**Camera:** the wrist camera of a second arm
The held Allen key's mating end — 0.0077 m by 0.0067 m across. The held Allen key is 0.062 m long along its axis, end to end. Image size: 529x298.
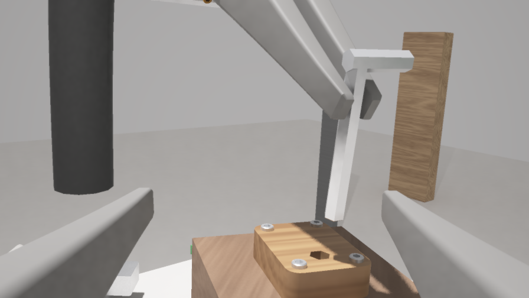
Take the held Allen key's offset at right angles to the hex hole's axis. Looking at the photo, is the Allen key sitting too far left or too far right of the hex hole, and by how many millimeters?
Too far right, 4.2 mm
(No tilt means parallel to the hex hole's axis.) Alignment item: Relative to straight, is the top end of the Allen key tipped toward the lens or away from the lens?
The top end is tipped 8° toward the lens.
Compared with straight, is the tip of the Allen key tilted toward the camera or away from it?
The tip is tilted 8° away from the camera.
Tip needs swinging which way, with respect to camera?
Toward the camera.
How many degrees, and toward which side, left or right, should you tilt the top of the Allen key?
4 degrees, left
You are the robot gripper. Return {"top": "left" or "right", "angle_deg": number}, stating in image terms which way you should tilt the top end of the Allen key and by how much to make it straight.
{"top": "left", "angle_deg": 4}
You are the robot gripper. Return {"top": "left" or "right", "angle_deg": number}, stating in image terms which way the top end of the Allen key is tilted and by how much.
{"top": "right", "angle_deg": 4}
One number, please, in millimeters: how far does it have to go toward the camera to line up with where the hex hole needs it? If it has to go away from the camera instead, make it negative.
-1.9 mm
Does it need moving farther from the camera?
Yes.
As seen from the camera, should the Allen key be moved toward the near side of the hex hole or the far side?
far
